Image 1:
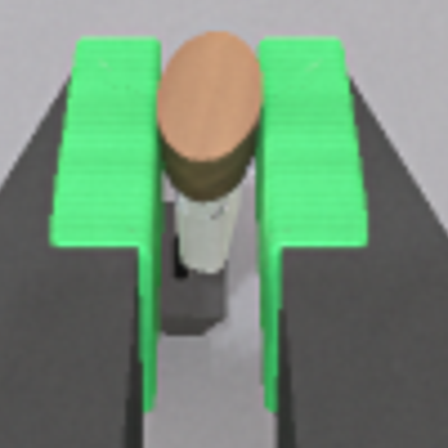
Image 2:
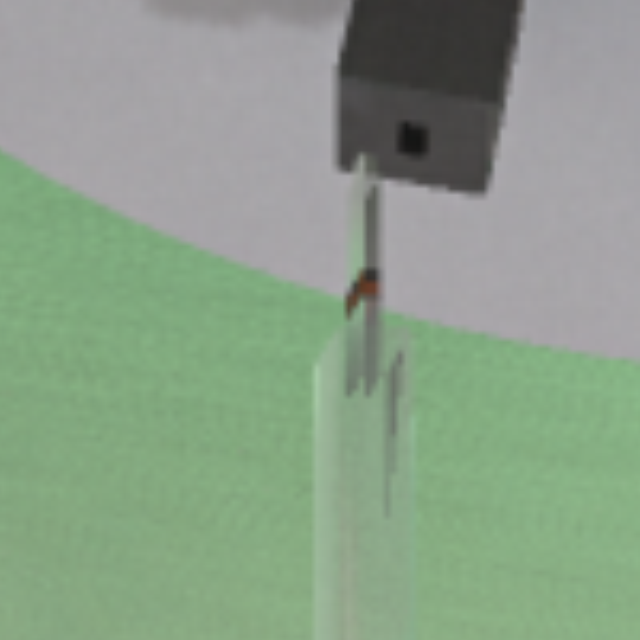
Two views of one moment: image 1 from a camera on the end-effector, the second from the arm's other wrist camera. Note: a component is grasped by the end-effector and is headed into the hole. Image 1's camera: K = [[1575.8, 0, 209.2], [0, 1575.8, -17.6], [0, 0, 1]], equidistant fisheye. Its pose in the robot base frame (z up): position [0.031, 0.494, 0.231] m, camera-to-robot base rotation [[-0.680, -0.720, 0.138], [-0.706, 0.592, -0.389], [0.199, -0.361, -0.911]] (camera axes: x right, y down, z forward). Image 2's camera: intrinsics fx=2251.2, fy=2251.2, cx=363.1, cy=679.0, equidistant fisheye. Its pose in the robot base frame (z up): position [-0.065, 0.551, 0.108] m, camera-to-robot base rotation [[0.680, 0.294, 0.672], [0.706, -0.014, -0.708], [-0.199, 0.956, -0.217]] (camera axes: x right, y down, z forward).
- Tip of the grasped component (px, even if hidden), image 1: (209,255)
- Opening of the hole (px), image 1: (181,257)
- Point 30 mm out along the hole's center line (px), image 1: (230,205)
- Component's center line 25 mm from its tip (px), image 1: (209,211)
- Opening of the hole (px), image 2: (412,141)
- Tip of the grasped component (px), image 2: (363,160)
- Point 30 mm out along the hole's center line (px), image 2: (330,522)
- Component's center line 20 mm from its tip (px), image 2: (363,414)
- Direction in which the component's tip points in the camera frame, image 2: [0.00, -0.97, 0.23]
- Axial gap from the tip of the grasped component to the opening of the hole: 2.2 mm
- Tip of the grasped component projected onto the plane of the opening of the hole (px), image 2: (369,134)
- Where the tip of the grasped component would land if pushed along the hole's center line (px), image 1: (206,258)

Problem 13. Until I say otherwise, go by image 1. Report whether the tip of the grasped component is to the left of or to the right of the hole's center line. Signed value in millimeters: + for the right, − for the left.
+3.3

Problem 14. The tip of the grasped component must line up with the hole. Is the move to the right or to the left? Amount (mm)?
Left, 3.3 mm

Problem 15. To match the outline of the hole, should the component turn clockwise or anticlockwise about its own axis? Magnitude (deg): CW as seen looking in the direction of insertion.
Unclear from this view: probably between 1° anticlockwise and 30° anticlockwise. I'd look again from closer, or from another side.

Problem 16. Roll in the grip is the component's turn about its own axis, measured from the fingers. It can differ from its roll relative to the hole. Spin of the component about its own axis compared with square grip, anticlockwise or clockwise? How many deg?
Can't tell exactly from this view: somewhere between 18° clockwise and 11° anticlockwise. I'd look again from closer, or from another side.

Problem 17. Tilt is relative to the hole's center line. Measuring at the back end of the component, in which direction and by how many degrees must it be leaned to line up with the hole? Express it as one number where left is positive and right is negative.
-11°

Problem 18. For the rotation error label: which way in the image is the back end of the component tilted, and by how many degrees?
Left, 11°
